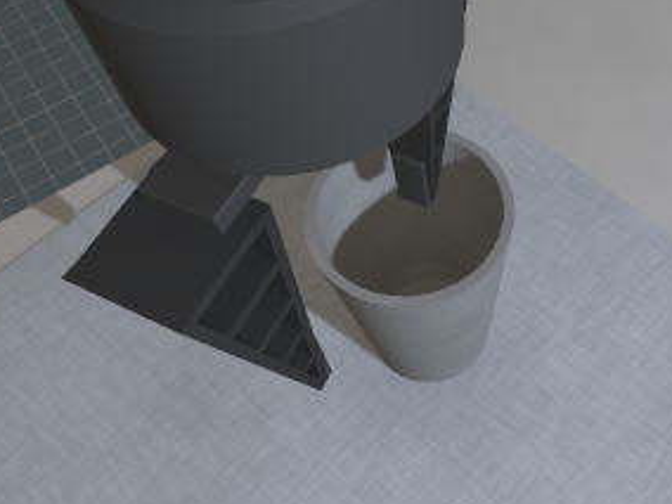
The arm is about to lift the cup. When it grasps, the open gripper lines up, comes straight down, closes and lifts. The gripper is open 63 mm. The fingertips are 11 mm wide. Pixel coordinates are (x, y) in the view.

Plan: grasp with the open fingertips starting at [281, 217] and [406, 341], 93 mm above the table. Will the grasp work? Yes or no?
No
